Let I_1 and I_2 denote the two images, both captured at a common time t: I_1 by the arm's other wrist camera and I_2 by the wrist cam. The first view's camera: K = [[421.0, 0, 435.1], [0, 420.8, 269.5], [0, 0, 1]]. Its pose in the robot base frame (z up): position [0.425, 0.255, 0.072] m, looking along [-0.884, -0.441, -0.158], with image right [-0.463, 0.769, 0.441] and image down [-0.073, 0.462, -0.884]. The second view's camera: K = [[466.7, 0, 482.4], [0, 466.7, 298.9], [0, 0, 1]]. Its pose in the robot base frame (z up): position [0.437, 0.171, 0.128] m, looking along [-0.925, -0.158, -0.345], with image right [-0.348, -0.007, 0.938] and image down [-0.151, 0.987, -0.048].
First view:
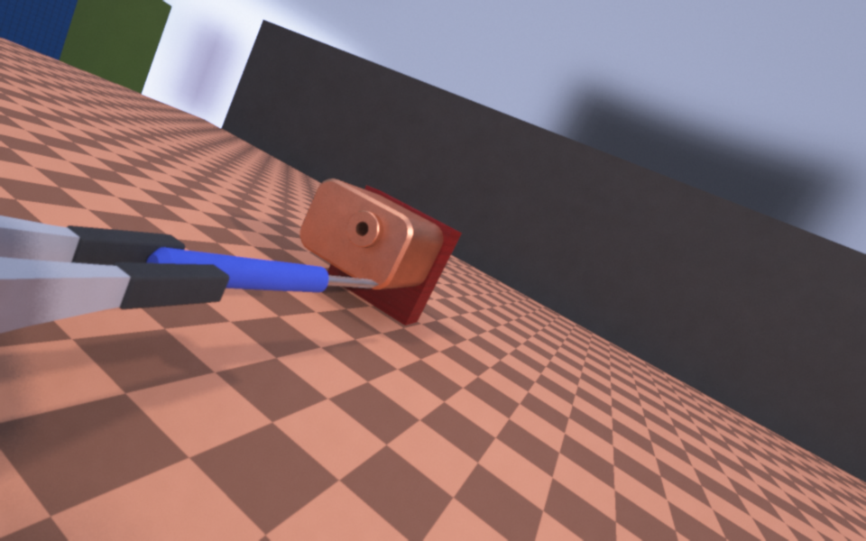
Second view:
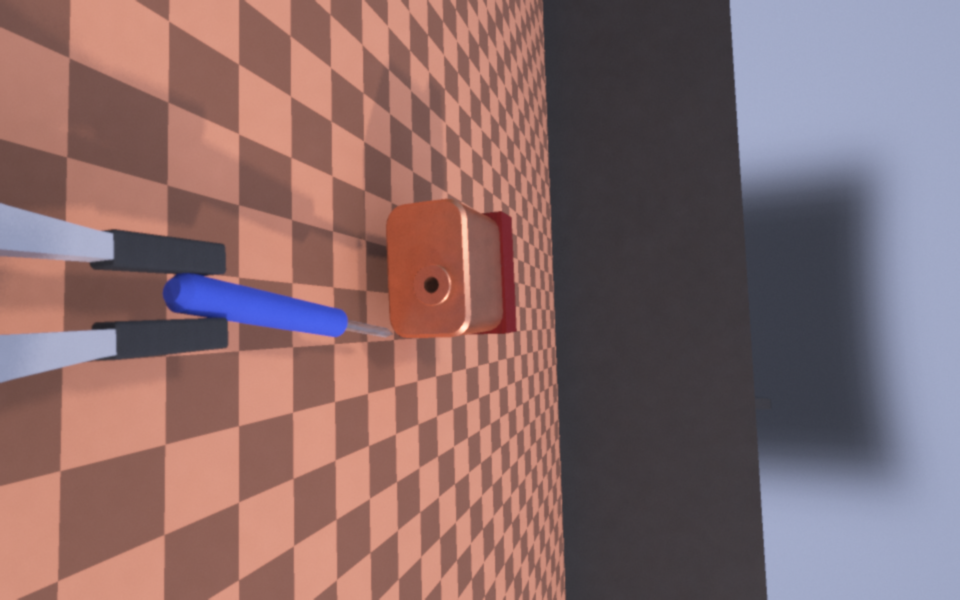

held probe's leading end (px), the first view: (378, 284)
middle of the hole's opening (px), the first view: (362, 228)
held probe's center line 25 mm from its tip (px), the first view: (340, 281)
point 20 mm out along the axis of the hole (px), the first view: (337, 224)
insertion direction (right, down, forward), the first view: [0.35, 0.00, 0.94]
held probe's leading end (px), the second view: (392, 334)
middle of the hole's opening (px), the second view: (431, 284)
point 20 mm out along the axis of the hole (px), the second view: (406, 283)
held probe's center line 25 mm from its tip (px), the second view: (356, 326)
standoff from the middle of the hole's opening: 0 mm
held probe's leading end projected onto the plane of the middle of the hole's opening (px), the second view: (393, 334)
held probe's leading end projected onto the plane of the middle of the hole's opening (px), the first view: (378, 284)
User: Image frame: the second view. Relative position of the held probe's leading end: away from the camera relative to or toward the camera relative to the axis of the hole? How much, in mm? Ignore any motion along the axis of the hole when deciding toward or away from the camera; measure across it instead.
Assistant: away, 18 mm
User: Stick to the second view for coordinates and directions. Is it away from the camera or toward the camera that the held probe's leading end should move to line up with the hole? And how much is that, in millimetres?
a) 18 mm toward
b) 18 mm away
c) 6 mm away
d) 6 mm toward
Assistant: a
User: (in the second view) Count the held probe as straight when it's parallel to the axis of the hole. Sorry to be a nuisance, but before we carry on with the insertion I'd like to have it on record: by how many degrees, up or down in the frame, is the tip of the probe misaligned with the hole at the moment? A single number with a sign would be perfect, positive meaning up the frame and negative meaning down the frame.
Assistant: -9.7°
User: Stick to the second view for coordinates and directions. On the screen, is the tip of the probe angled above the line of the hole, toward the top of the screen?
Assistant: No
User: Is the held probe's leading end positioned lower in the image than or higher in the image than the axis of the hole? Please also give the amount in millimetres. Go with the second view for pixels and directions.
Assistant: lower, 19 mm
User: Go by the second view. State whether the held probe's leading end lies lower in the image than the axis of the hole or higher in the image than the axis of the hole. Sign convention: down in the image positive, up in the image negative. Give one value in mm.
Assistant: 19
